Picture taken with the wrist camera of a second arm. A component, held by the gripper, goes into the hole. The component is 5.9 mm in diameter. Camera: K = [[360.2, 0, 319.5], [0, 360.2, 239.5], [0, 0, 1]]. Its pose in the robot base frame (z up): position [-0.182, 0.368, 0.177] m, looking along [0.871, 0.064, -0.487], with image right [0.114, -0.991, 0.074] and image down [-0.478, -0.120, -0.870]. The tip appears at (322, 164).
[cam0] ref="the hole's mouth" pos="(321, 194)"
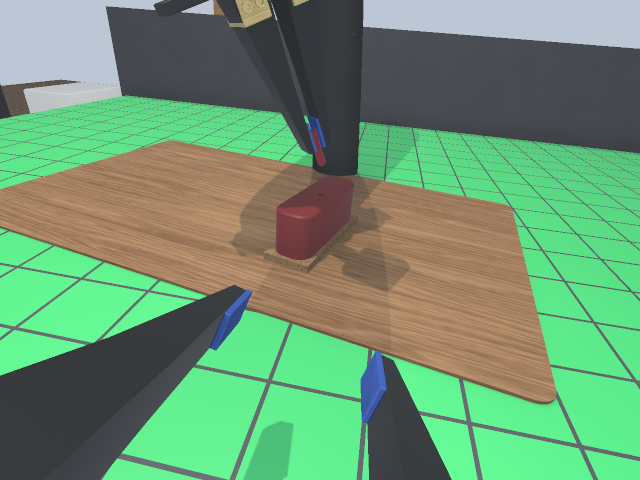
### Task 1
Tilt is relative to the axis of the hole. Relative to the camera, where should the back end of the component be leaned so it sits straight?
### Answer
Away from the camera

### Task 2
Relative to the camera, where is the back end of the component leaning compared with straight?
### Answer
Toward the camera

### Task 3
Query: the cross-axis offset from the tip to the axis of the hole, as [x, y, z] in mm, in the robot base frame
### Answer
[-2.5, -1.2, 0.0]

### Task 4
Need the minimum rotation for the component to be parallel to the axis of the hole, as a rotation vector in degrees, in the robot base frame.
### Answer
[18, 14, 0]

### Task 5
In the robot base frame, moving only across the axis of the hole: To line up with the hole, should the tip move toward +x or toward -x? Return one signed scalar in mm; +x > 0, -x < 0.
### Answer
-3

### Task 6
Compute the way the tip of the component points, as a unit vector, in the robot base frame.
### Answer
[0.24, -0.31, -0.92]

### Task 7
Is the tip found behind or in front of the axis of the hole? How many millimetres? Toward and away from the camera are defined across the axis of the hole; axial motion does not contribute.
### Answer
behind, 3 mm

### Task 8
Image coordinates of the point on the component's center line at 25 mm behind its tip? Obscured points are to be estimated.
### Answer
(313, 134)

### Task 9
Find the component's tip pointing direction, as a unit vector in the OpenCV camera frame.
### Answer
[0.27, 0.73, 0.63]

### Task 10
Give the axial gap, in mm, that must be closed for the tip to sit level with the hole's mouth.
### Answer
24 mm

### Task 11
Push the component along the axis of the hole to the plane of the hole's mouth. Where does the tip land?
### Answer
(320, 193)

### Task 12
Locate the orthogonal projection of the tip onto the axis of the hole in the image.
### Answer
(323, 165)
